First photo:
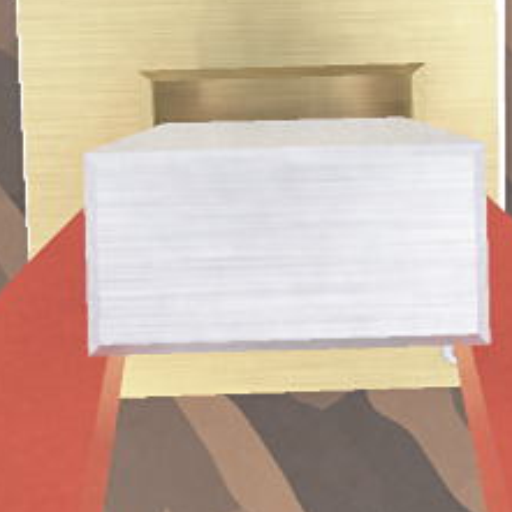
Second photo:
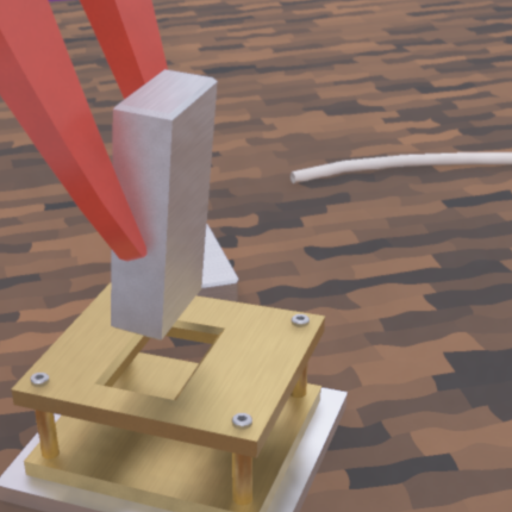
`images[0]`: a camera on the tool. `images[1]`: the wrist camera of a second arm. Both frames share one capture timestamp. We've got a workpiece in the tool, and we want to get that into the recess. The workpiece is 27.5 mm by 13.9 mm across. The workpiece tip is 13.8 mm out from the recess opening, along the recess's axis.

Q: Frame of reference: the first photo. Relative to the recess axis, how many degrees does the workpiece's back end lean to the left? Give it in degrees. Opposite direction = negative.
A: 0
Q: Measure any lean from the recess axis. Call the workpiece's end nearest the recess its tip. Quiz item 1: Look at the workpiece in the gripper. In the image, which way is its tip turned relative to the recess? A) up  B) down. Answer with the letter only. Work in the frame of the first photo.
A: B
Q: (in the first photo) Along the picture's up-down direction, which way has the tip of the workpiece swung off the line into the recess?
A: Downward
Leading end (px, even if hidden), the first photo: [285, 180]
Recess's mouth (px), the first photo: [284, 156]
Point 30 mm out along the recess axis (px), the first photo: [286, 202]
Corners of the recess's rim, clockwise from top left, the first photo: [149, 82], [413, 75], [416, 228], [155, 236]
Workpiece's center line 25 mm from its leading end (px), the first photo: [285, 201]
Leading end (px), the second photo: [157, 309]
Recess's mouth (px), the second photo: [162, 355]
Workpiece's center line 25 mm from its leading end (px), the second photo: [161, 222]
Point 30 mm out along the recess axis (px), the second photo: [156, 254]
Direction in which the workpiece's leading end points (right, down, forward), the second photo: [-0.02, 0.81, 0.59]
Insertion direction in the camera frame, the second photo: [0.07, 0.83, 0.56]
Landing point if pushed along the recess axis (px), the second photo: [160, 354]
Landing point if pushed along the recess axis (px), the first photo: [284, 160]
